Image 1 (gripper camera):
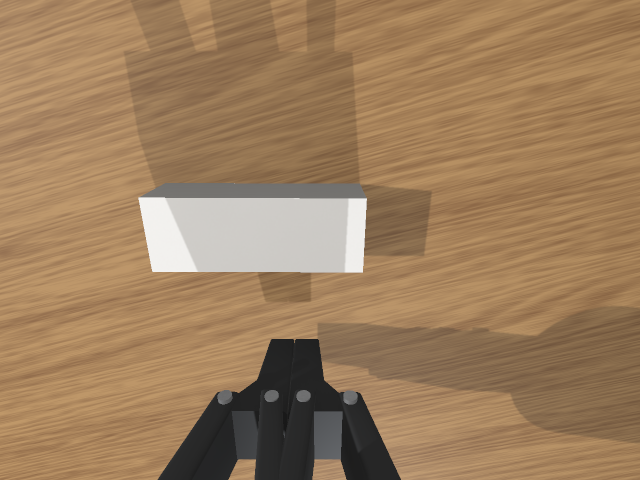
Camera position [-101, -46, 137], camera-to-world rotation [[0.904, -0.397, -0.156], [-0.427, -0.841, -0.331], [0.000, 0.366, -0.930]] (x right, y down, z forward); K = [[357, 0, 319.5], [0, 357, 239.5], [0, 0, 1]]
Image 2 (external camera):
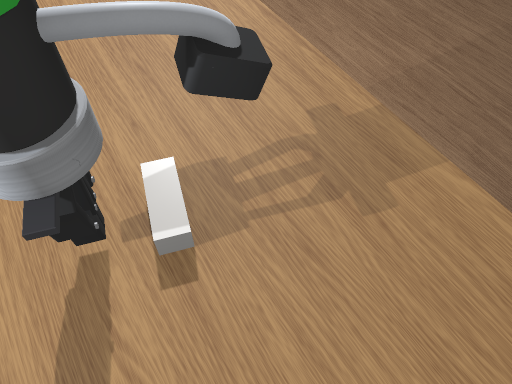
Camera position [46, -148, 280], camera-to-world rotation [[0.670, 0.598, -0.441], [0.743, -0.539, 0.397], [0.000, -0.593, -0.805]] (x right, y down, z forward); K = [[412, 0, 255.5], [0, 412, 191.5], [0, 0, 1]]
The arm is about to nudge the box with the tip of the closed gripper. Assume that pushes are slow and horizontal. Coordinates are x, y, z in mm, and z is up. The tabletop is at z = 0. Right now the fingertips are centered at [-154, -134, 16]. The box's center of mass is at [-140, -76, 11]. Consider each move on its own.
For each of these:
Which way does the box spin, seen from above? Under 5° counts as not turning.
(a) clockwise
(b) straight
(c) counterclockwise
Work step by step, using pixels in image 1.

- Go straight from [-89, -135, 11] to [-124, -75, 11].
Center of mass: [260, 225]
Path: [441, 298] to [296, 207]
Looking along the push, its line passes 14 mm right of the center of mass.
Pushing on the right turns it counterclockwise.
Answer: c

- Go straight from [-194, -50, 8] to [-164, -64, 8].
Center of mass: [260, 225]
Path: [104, 222] to [191, 222]
The line of the push goes through the center of mass.
That leaves almost no lever to turn it.
Answer: b

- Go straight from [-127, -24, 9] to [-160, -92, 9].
Center of mass: [260, 225]
Path: [218, 72] to [236, 277]
Looking along the push, its line passes 11 mm right of the center of mass.
Pushing on the right turns it counterclockwise.
Answer: c
